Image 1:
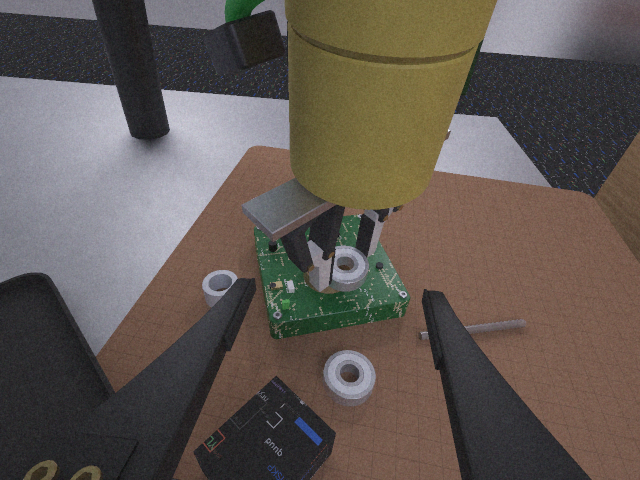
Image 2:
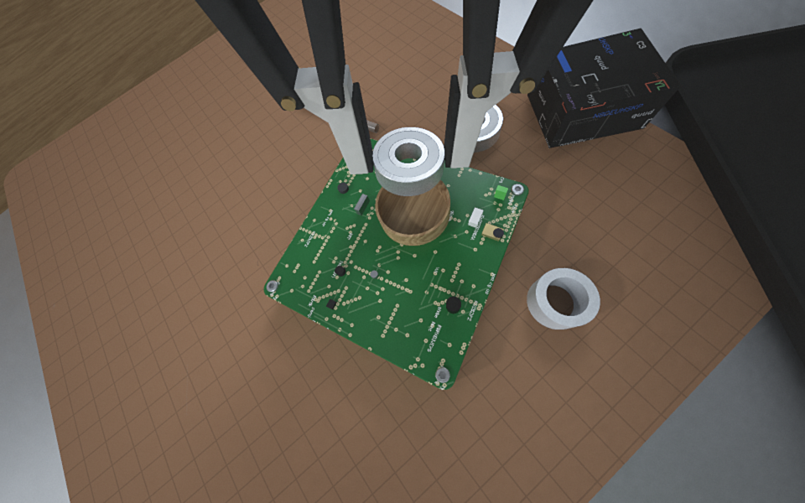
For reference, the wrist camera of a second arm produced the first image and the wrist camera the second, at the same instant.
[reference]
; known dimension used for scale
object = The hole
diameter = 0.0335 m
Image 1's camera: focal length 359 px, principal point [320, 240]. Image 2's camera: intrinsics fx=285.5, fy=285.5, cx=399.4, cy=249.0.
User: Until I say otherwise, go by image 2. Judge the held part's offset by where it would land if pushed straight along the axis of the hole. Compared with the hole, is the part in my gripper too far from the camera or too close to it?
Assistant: It's too far from the camera.

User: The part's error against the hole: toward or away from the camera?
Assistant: Away

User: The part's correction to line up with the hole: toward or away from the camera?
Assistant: Toward

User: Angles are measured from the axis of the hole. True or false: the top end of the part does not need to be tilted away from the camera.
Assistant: True

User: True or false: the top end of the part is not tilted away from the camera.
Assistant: False

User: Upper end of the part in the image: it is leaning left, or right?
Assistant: right

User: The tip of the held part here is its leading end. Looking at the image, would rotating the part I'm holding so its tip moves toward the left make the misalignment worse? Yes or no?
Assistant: Yes
